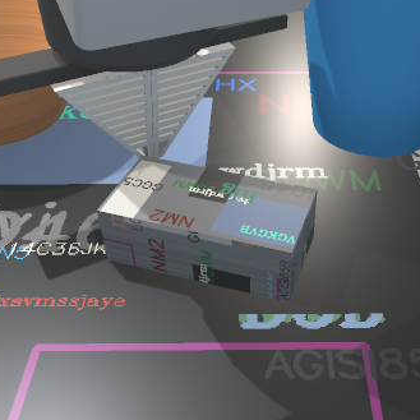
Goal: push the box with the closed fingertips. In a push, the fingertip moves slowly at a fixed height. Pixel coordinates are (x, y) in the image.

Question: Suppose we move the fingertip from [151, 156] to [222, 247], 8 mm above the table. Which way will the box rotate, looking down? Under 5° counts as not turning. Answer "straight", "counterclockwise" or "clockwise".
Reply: counterclockwise
